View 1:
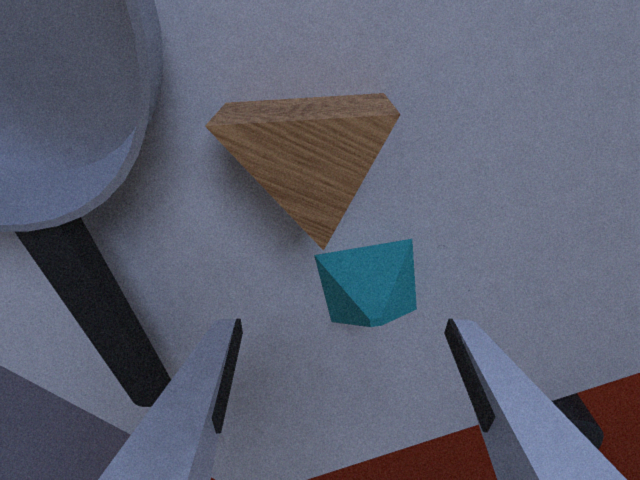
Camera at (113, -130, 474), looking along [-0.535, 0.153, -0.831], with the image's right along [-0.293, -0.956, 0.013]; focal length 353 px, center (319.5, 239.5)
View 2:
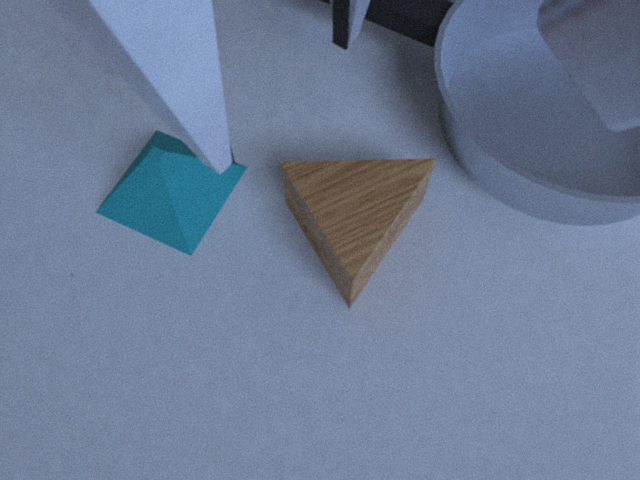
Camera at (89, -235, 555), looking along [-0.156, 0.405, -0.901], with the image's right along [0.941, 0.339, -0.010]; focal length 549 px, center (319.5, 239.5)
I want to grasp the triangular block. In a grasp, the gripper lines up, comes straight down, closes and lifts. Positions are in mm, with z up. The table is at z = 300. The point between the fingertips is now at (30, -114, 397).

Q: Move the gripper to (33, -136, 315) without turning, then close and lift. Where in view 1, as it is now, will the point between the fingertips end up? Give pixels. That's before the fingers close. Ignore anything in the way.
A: (374, 186)

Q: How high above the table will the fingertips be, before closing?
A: 15 mm

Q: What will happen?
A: A finger hits the triangular block on the way in.

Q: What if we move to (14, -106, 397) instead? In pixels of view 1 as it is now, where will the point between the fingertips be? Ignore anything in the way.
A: (333, 362)

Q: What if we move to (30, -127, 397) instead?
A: (384, 316)

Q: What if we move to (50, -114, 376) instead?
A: (324, 239)

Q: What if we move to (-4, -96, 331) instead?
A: (319, 281)

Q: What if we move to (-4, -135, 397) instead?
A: (427, 378)

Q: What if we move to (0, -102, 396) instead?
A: (333, 385)

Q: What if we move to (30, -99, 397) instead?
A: (299, 335)
